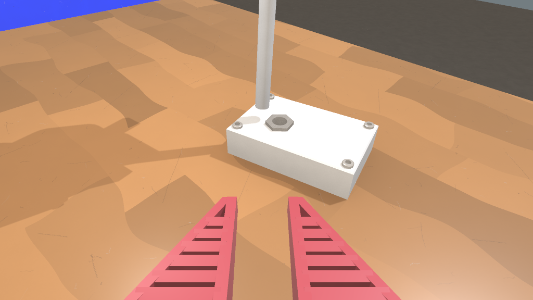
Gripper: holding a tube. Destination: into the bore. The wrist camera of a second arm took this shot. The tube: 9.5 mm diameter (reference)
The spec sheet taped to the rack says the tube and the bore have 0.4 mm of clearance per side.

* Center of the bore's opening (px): [279, 121]
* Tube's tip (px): [262, 106]
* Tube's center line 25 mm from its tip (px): [264, 71]
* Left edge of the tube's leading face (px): [255, 105]
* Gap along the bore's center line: 7 mm
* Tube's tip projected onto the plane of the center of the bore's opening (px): [262, 115]
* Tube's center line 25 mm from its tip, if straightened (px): [262, 71]
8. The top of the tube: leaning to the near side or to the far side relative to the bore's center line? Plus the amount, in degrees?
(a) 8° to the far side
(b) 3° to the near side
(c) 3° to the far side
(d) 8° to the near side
c
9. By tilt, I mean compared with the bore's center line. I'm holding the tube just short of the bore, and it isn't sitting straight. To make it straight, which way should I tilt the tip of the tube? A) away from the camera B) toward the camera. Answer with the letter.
A
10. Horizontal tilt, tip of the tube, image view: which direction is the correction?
Right
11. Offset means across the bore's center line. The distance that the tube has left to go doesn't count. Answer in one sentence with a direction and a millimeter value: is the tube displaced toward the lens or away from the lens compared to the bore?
It is displaced 6 mm away from the lens.
